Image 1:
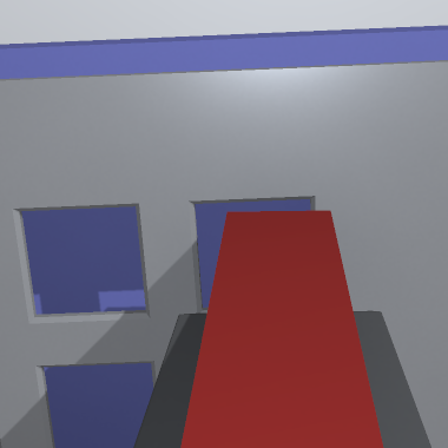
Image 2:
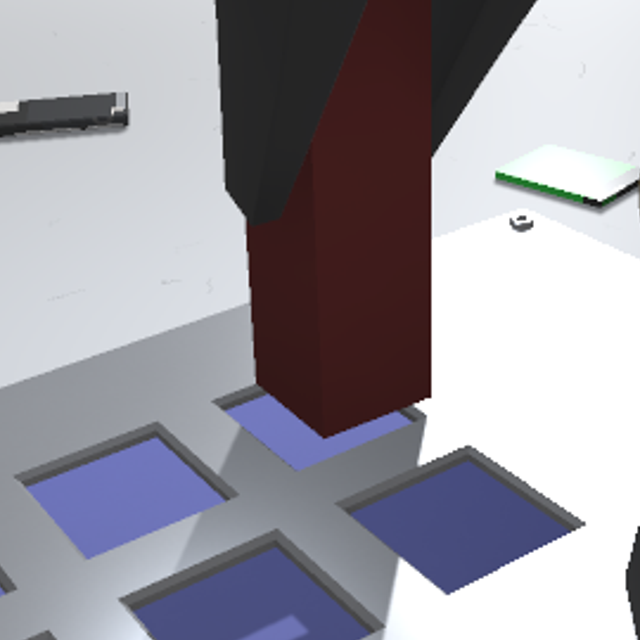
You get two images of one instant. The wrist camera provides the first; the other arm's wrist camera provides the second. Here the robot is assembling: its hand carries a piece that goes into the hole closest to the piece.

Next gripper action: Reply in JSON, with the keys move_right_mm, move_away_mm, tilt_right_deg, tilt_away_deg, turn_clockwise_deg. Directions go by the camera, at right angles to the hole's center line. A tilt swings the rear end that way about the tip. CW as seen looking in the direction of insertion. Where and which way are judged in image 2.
{"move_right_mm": -3.7, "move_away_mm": -2.6, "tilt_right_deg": 0, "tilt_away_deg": 0, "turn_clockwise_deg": -2}
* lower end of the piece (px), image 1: (279,259)
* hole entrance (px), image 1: (255,257)
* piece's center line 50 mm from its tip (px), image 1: (281,422)
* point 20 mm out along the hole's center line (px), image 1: (251,305)
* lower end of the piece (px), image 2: (342,390)
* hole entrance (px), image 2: (317,408)
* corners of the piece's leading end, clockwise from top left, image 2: (255,383), (358,346), (431,397), (323,439)
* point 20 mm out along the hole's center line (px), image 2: (312,287)
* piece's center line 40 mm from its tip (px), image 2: (333,136)
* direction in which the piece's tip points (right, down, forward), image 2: [0.05, 0.90, 0.43]
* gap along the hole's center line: 1.4 mm
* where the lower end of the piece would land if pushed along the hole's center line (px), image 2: (342,398)
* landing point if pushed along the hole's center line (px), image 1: (279,256)
